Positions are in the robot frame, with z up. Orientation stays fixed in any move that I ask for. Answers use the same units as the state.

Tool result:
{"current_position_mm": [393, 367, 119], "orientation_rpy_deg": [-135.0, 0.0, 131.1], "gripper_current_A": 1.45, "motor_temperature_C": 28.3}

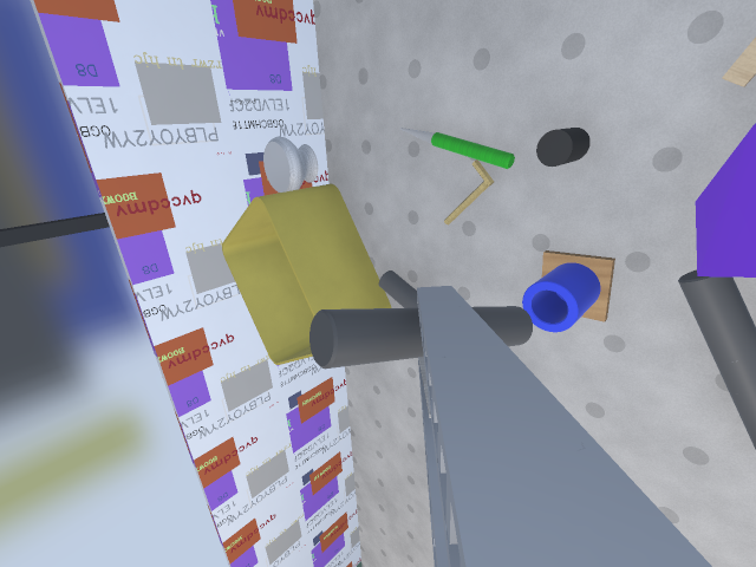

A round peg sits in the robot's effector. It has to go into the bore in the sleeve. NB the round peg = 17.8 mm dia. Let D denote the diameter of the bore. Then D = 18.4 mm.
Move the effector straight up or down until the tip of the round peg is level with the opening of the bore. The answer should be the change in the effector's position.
[0, 0, -34]
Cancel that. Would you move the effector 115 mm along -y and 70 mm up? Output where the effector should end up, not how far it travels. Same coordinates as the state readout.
[393, 252, 189]
